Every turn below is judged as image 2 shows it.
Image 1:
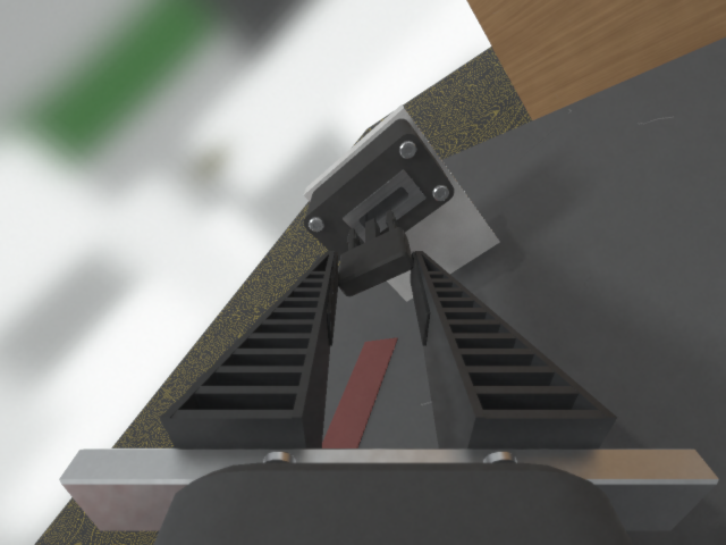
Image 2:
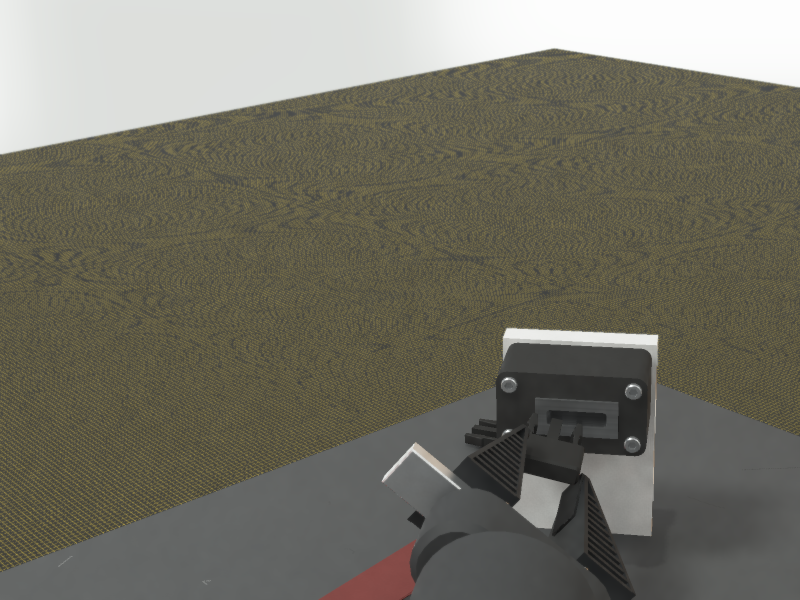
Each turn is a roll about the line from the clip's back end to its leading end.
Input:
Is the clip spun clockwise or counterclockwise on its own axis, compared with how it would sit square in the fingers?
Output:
Counterclockwise
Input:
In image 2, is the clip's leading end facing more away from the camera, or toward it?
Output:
Away
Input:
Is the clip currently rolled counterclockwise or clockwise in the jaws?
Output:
Counterclockwise
